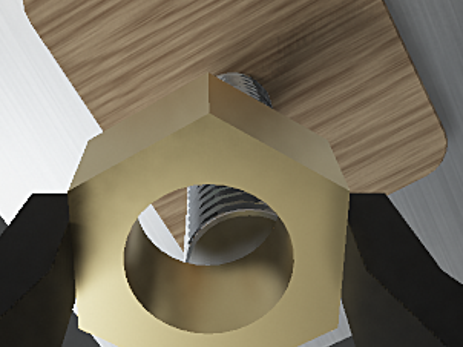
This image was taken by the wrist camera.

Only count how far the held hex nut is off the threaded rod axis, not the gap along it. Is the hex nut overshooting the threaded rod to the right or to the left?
left

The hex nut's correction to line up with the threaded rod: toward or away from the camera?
Away

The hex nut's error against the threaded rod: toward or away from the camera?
Toward

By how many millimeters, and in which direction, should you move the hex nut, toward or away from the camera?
16.6 mm away from the camera
